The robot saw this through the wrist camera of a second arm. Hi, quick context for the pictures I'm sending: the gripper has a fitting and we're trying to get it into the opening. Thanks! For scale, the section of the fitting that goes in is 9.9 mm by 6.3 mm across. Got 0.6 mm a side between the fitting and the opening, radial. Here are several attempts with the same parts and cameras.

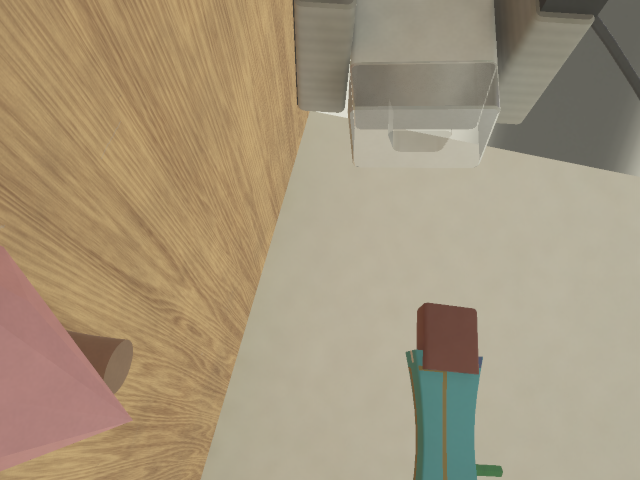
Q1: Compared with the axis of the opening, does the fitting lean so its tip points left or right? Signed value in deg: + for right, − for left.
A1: 0
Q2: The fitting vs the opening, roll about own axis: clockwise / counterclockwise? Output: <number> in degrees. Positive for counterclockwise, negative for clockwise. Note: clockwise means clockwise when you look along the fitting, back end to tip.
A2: -21
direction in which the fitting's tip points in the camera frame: [0.07, -0.94, 0.33]

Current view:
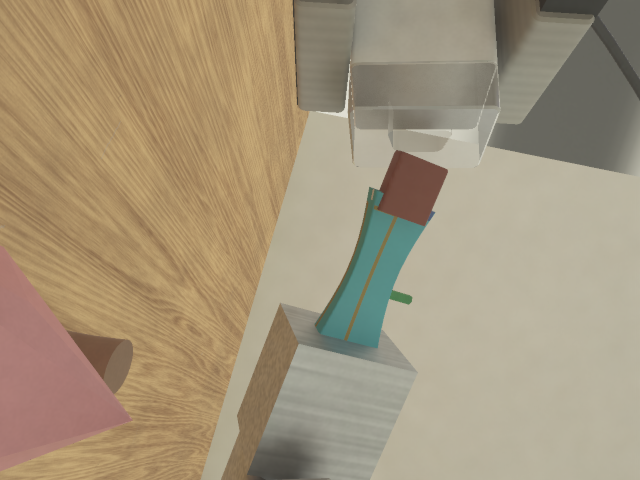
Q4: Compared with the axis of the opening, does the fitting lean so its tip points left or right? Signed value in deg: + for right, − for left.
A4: 23
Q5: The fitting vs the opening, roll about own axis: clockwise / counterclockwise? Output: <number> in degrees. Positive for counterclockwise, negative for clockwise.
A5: -28
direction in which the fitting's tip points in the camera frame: [0.36, -0.92, -0.18]

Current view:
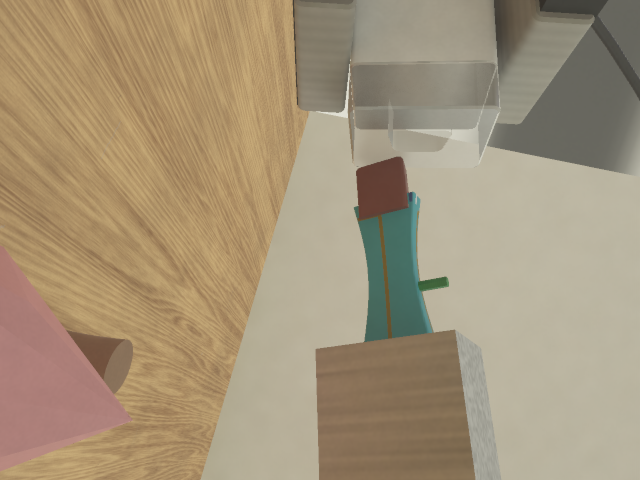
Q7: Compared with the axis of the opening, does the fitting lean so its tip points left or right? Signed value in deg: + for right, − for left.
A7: -6
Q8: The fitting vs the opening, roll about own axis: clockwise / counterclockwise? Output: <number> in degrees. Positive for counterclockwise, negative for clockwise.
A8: 22
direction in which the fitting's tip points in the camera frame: [-0.03, -0.92, 0.39]

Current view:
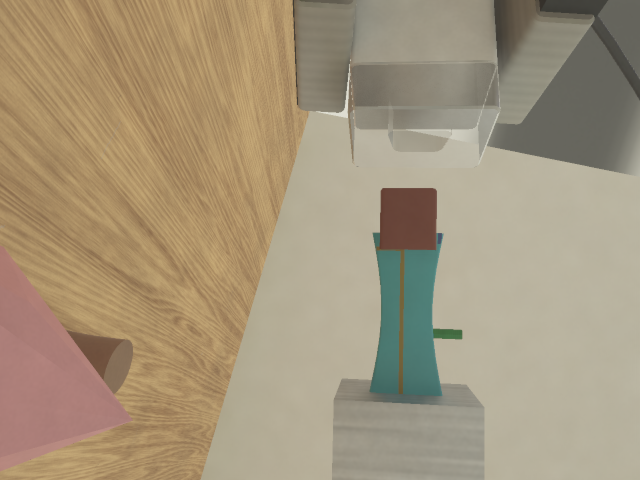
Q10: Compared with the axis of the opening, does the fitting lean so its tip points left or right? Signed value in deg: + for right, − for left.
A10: 0
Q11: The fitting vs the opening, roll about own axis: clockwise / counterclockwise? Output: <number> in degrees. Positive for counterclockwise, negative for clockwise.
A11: 0
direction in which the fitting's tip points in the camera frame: [0.02, -1.00, 0.07]
